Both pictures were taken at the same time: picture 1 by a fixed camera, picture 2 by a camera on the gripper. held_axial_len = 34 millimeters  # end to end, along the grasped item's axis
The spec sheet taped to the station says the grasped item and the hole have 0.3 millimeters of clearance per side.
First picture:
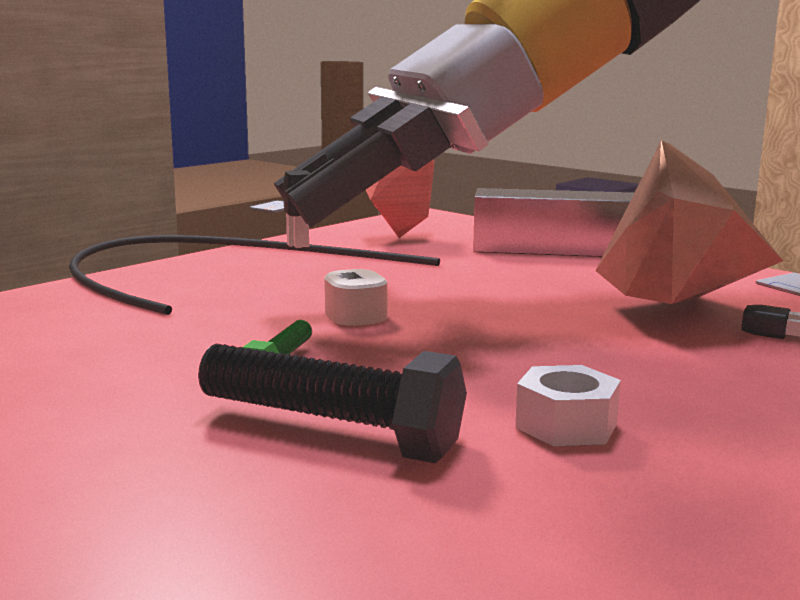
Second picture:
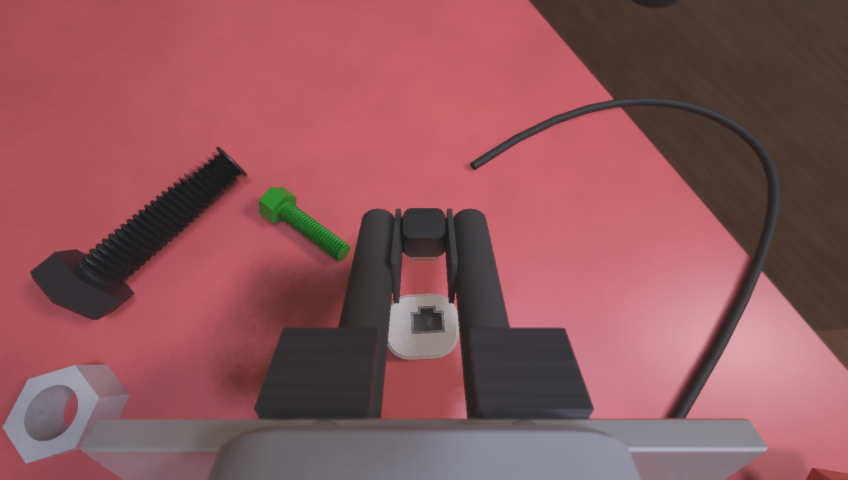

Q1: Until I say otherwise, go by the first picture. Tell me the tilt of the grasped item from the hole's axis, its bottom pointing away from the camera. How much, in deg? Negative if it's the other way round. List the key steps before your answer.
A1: If it were straight, the grasped item would be seen about 77° from end-on
It's seen about 77° from end-on
Its upper end leans 77 - 77 = 0°
So: 0
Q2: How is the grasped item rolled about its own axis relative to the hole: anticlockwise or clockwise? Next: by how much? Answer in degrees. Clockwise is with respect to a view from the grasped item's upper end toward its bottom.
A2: Clockwise, 3°
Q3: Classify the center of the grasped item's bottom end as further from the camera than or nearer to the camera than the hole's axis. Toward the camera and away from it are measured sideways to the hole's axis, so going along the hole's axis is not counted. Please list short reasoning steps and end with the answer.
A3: Bottom at (299,244), hole at (351,275)
Gap along the axis ≈ 17.5 mm
Pushed straight in, it lands at (300,280)
Its miss has a component of 4.3 px nearer to the camera
Scale that way ≈ 0.54 px/mm
Offset = 4.3 / 0.54 = 8.0 mm
So: Nearer
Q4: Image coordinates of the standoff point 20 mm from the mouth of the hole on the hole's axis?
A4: (351,235)
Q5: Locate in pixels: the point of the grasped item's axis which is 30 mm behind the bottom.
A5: (298,180)
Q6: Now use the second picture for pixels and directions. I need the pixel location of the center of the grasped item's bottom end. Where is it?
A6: (424,253)
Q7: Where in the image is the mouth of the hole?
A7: (427,322)
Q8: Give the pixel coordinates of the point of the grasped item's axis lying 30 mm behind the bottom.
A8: (424,227)
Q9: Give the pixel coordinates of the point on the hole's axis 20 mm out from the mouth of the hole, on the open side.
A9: (428,316)
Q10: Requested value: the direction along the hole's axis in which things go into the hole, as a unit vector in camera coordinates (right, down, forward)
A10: [0.00, 0.32, 0.95]
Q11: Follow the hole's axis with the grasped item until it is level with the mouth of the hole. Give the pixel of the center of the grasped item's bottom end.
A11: (424,264)
